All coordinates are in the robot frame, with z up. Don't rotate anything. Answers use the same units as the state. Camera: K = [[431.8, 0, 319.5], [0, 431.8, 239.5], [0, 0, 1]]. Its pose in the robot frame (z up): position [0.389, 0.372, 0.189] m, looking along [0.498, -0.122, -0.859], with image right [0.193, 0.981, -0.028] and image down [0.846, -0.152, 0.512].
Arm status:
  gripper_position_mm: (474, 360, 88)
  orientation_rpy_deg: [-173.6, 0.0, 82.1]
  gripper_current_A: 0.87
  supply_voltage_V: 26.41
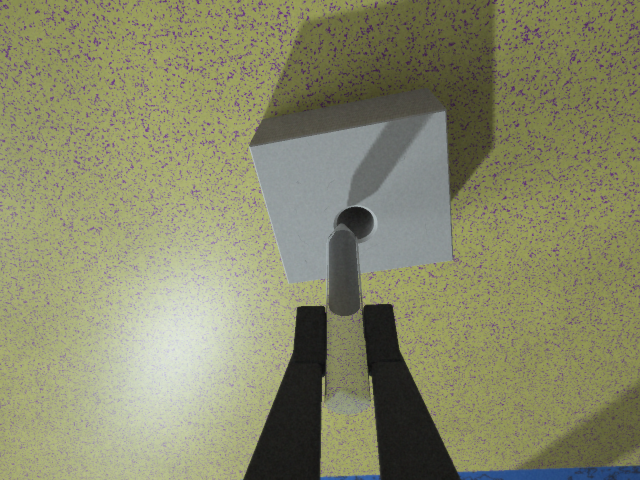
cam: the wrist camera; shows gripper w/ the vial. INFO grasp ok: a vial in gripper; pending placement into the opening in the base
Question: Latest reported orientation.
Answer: [-173.6, 0.0, 82.1]
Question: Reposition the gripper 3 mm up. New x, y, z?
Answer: (474, 360, 91)
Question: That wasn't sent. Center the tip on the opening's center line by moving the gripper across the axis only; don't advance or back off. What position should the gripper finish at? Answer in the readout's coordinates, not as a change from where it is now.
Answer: (478, 365, 88)
